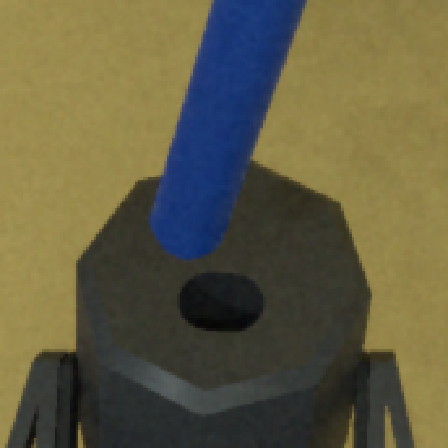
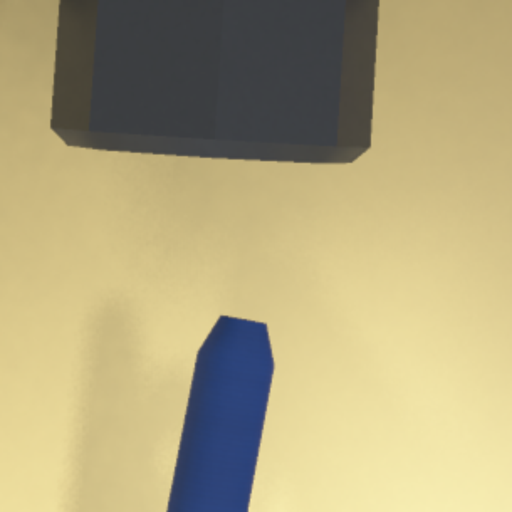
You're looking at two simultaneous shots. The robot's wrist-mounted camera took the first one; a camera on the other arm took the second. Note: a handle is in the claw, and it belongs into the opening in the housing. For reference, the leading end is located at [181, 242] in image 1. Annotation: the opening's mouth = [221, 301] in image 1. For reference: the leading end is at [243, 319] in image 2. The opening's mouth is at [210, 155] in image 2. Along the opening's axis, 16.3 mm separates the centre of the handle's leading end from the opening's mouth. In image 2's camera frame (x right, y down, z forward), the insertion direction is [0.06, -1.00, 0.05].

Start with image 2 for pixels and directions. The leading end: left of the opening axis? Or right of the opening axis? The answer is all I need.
Right

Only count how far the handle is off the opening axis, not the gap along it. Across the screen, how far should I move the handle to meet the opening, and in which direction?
5 mm to the left
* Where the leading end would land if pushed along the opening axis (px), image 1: [177, 322]

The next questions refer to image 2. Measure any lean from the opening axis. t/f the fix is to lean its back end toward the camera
false

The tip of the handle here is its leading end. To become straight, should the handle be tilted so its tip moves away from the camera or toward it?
It should be tilted so its tip moves toward the camera.

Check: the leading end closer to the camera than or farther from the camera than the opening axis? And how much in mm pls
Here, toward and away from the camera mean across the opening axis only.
Closer, 3 mm

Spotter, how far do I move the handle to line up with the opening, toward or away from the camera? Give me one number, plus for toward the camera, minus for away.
-3 mm

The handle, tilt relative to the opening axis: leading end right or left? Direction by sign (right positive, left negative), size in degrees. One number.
+7

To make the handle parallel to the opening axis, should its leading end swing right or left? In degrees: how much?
Left, 7°
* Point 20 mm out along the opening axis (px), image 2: [197, 347]
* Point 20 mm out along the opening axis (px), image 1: [229, 201]
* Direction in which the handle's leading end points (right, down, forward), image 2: [0.18, -0.97, 0.18]
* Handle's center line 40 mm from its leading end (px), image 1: [242, 53]

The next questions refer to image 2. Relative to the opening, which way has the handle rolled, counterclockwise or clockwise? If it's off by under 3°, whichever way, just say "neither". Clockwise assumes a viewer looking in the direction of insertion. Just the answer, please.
Clockwise
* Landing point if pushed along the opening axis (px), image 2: [254, 158]
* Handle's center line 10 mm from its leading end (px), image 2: [224, 418]
